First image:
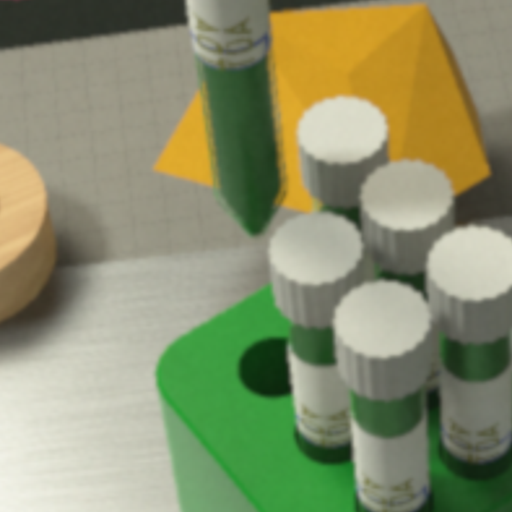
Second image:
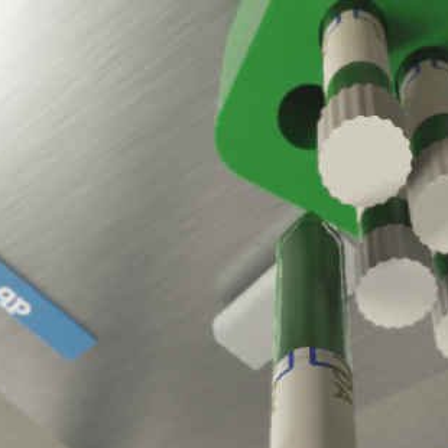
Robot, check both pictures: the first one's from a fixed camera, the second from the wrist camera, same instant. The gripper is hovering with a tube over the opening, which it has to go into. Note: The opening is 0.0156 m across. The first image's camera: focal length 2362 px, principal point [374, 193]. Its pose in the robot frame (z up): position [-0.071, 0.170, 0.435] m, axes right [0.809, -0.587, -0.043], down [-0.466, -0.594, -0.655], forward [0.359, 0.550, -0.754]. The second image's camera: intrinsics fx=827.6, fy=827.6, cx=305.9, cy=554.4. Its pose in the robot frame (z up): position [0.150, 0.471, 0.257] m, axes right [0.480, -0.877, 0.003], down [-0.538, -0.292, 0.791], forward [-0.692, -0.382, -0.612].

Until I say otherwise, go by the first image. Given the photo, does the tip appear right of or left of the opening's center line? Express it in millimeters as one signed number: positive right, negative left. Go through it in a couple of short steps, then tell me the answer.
Tip at [256, 231], opening at [275, 367]
Gap along the axis ≈ 43.4 mm
Pushed straight in, it lands at [273, 370]
Its miss has a component of 2.4 px left
Scale that way ≈ 4.93 px/mm
Offset = 2.4 / 4.93 = 0.5 mm
Final answer: -0.5
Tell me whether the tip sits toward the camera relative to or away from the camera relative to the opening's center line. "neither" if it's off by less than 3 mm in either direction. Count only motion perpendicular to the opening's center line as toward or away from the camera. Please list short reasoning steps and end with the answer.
The first image: tip at [256, 231], opening at [275, 367]
The second image: tip at [310, 218], opening at [309, 117]
Let g be the gap along the axis, d the offset away from the first image's camera, and s the offset to the right in the first image
s ≈ -0.5 mm
In the first image it looks 25.7 mm out along the axis: 0.6 g + 0.8 d = 25.7
In the second image it looks 18.7 mm out along the axis: 0.41 g - 0.77 d - 0.48 s = 18.7
Solving: g = 43.7 mm, d = -0.7 mm
Final answer: neither
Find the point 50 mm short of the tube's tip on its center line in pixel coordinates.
[233, 45]
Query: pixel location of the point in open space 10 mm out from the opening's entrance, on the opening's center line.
[271, 336]
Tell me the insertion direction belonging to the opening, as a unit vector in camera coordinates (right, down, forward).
[0.04, 0.66, 0.75]
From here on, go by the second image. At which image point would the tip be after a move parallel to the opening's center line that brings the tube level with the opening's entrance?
[309, 121]
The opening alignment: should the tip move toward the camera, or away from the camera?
Toward
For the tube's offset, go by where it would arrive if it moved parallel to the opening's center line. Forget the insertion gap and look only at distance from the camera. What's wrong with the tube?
Too far from the camera.
